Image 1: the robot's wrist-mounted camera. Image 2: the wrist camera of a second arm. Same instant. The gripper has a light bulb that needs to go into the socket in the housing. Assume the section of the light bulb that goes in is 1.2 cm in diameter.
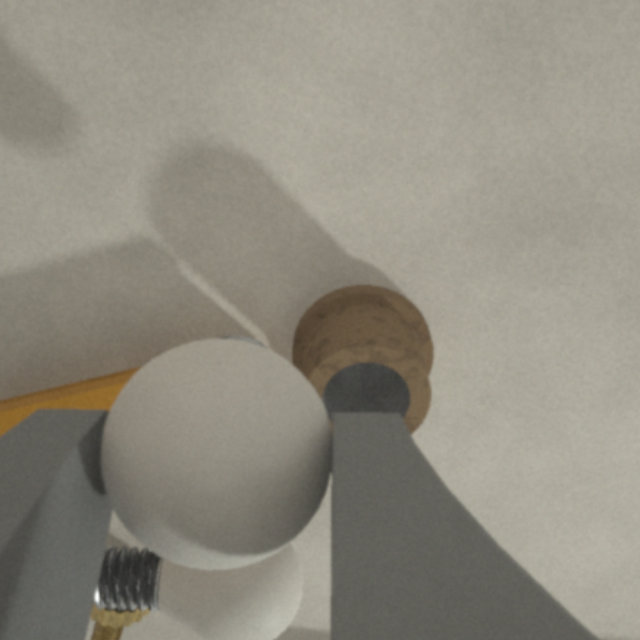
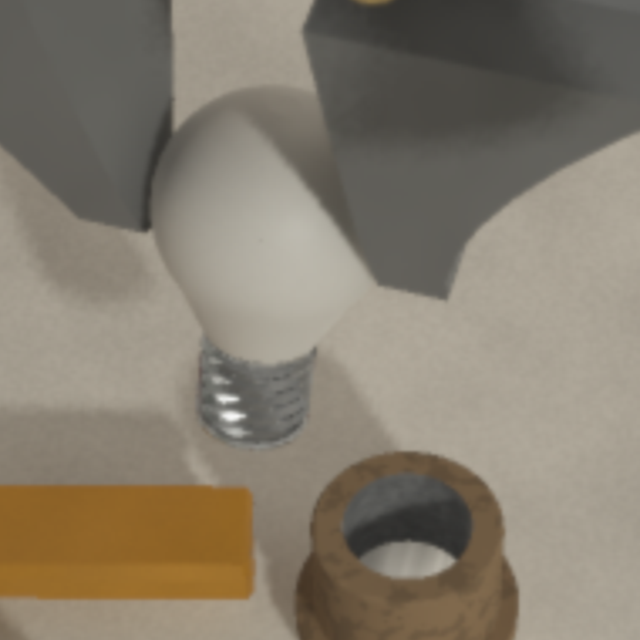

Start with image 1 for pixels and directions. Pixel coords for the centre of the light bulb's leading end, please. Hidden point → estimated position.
[237, 373]
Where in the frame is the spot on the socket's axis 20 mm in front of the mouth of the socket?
[373, 487]
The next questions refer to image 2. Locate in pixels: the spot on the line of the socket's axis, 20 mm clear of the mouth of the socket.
[408, 401]
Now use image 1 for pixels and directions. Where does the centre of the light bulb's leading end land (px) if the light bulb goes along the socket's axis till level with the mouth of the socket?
[239, 361]
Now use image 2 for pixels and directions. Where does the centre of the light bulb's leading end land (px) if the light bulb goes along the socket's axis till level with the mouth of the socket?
[252, 437]
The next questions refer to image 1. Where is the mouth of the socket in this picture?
[366, 400]
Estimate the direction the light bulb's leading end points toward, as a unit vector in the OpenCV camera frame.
[-0.07, -0.31, 0.95]
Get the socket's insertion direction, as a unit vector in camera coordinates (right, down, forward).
[-0.01, -0.51, 0.86]
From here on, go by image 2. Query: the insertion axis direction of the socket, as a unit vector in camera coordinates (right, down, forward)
[-0.04, 0.59, 0.80]
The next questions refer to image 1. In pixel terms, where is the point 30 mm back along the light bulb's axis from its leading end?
[217, 467]
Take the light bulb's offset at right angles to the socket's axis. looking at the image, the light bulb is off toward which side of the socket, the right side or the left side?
the left side
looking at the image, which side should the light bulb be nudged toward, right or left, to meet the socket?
right
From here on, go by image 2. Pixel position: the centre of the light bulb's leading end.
[251, 416]
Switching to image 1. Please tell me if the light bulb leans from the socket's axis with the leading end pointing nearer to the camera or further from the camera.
further
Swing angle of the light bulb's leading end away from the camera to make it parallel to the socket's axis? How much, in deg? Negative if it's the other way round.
-13
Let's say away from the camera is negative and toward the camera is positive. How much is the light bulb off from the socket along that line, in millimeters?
+5.4 mm
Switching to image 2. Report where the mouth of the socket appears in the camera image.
[407, 525]
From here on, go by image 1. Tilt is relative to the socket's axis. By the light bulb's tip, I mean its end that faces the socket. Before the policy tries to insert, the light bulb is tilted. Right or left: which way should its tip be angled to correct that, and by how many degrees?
Right, 3 degrees
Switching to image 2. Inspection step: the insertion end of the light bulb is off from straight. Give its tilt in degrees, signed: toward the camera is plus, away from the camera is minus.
11°
